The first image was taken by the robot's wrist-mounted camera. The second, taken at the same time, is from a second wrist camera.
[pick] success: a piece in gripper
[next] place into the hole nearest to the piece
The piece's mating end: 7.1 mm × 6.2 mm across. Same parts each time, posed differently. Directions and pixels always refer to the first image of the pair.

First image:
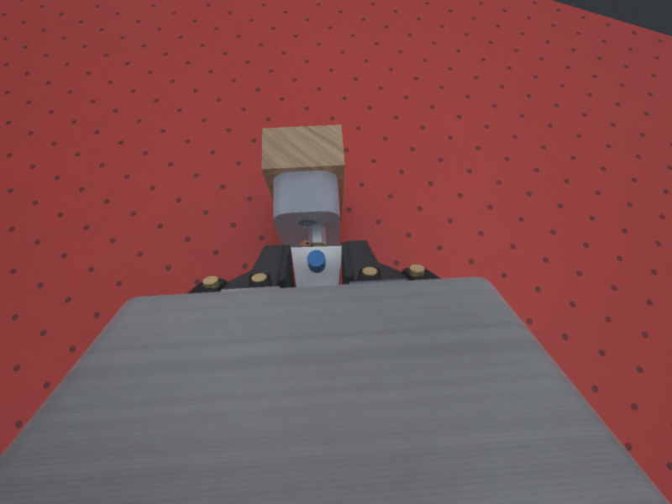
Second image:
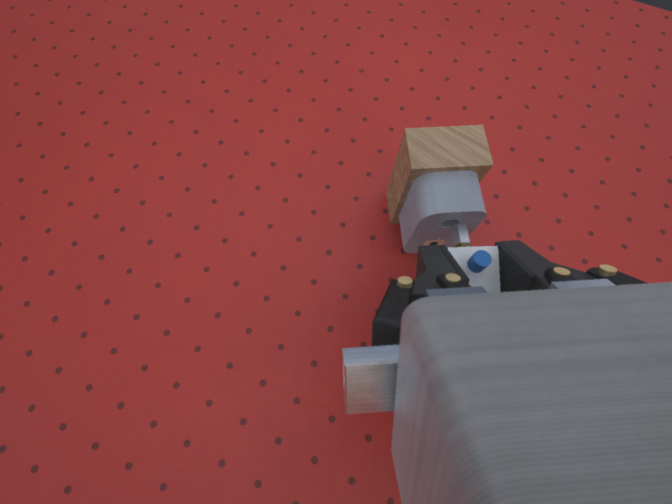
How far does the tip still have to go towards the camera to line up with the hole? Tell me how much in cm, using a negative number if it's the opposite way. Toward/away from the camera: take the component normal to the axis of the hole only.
+0.1
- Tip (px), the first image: (317, 227)

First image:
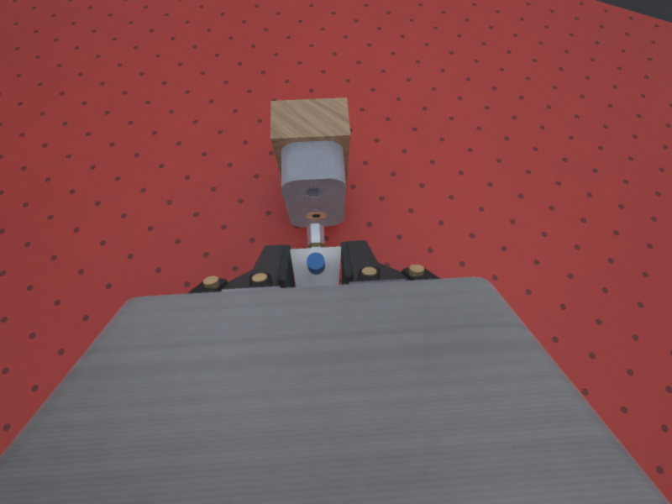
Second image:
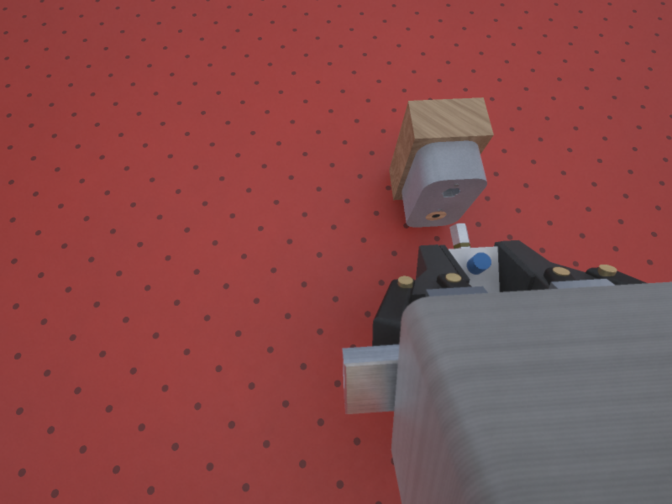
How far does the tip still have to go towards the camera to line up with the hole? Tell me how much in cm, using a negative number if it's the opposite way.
0.0
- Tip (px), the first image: (315, 226)

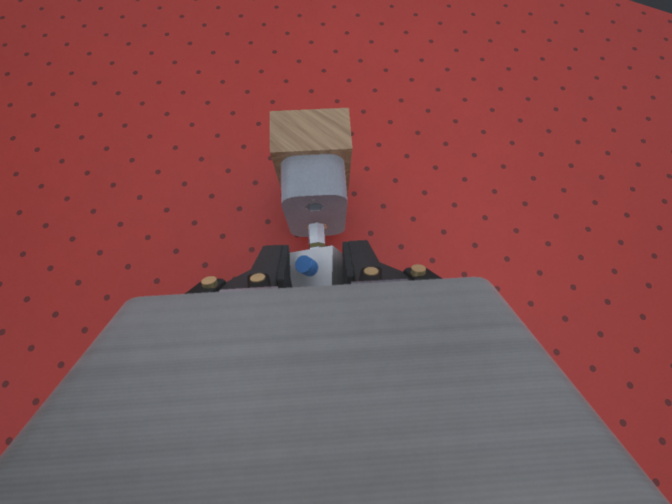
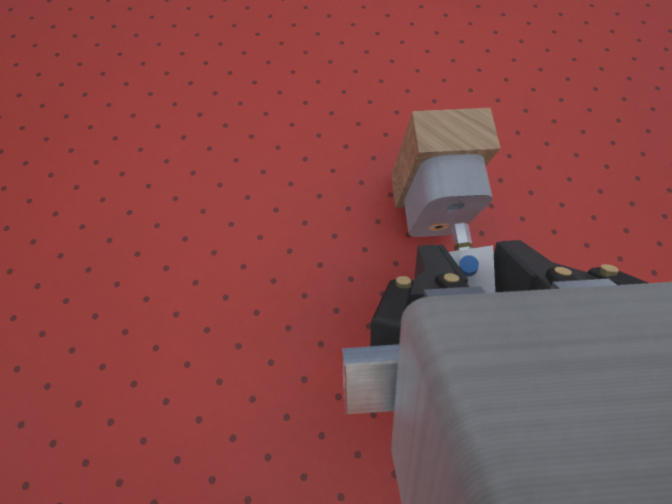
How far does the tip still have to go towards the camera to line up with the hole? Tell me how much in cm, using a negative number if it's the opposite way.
0.0
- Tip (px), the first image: (315, 225)
